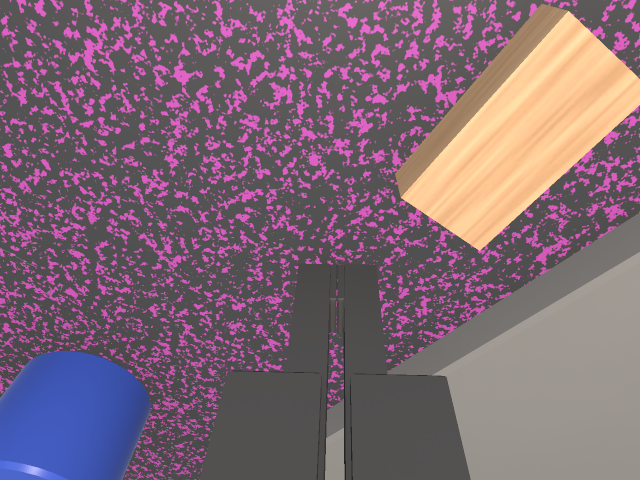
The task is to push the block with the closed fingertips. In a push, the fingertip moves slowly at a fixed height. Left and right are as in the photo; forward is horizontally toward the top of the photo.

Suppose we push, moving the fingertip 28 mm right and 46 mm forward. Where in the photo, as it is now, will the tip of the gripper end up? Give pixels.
(458, 133)

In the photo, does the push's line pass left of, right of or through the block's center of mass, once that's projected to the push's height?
Left of it

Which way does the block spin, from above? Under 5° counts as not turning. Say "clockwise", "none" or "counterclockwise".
clockwise

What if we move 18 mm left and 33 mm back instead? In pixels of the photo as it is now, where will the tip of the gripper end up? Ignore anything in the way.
(283, 357)

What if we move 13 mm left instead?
(293, 279)

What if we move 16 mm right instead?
(391, 282)
